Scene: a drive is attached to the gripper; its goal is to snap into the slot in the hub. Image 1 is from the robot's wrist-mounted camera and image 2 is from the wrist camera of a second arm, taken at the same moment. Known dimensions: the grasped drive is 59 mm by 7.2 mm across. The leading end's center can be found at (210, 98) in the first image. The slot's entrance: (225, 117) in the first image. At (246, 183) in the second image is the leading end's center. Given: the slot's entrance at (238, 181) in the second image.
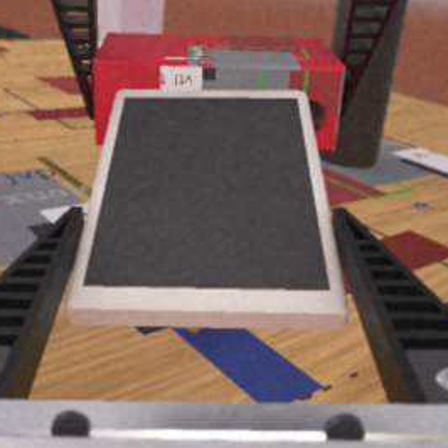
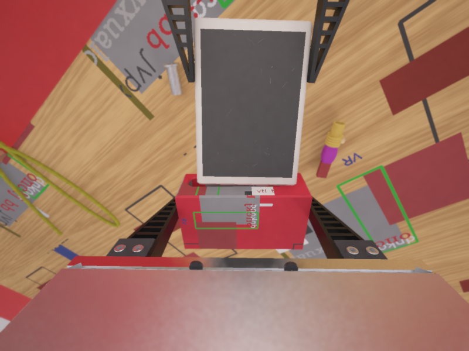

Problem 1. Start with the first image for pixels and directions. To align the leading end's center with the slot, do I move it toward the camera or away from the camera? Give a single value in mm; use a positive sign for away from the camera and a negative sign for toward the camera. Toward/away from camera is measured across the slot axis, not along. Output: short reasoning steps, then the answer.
The first image: leading end at (210, 98), slot at (225, 117)
The second image: leading end at (246, 183), slot at (238, 181)
Let g be the gap along the axis, d the offset away from the first image's camera, and s the offset to the right in the first image
s ≈ -3.8 mm
In the first image it looks -6.4 mm out along the axis: 0.33 g + 0.94 d + 0.03 s = -6.4
In the second image it looks -1.6 mm out along the axis: 0.86 g + 0.5 d - 0.09 s = -1.6
Solving: g = 2.0 mm, d = -7.4 mm
So: 7.4

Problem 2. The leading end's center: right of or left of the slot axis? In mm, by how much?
Left, 3.8 mm

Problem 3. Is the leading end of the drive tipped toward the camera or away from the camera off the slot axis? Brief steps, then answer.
Leading end at (210, 98)
50 mm back along its center line: (208, 207)
If it were straight, that would be at (218, 161)
The difference has a component of 46.3 px away from the camera
At about 3.75 px/mm, that's 46.3 / 3.75 = 12.3 mm
Its rear end leans asin(12.3 / 50) = 14° that way, so its leading end points toward the camera
So: Toward

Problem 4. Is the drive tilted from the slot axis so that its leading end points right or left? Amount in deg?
Right, 5 degrees

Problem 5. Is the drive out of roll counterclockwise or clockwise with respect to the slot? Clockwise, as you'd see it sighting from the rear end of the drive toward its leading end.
Counterclockwise

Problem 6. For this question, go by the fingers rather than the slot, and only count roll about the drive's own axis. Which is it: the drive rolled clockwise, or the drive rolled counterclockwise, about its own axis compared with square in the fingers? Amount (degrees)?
0 degrees
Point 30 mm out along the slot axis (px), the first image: (232, 152)
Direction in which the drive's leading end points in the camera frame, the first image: [0.04, -0.62, 0.78]
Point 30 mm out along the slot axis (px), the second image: (237, 135)
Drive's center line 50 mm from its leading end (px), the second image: (250, 94)
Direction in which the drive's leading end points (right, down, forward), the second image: [-0.02, 0.96, 0.27]
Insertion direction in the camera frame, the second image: [0.02, 0.86, 0.51]
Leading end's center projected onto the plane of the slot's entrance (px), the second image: (246, 186)
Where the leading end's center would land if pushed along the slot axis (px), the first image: (210, 96)
